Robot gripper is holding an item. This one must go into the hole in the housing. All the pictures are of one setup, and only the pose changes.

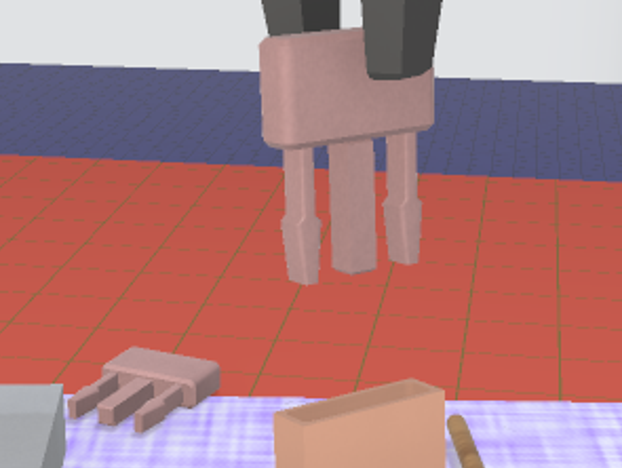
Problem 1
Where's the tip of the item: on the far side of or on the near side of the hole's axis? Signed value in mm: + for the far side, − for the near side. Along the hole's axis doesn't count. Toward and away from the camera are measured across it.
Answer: 0.3
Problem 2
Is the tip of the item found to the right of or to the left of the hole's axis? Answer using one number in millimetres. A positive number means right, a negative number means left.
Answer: -0.2
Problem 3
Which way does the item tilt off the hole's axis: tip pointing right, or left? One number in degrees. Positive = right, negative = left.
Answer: 0
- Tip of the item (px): (354, 270)
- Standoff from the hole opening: 21.3 mm

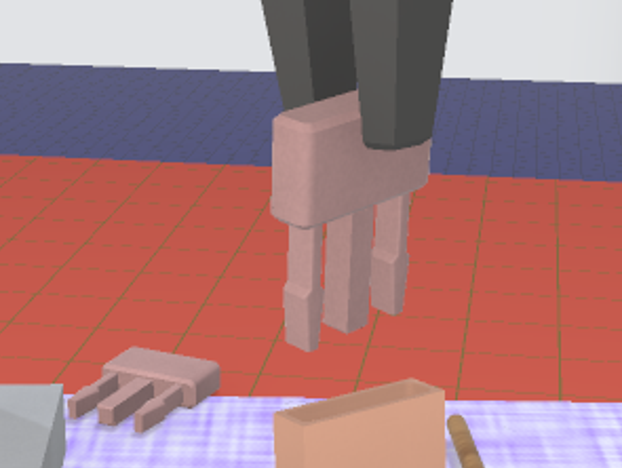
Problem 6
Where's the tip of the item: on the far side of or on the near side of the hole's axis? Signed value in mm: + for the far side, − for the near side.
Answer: -1.2
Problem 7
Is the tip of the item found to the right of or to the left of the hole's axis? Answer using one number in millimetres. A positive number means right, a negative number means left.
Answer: -1.9
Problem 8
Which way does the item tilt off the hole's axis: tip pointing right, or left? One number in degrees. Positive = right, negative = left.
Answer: -4
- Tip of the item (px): (345, 326)
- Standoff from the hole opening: 12.9 mm

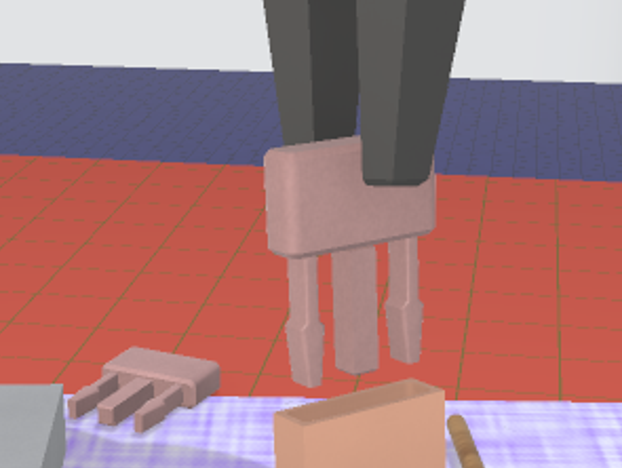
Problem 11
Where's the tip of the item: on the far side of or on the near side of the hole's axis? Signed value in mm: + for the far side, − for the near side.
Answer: 0.1
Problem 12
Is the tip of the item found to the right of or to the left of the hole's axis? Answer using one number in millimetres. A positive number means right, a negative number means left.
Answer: -0.3
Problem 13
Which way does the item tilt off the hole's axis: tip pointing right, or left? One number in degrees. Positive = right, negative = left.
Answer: 0
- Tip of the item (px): (357, 370)
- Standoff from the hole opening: 5.1 mm
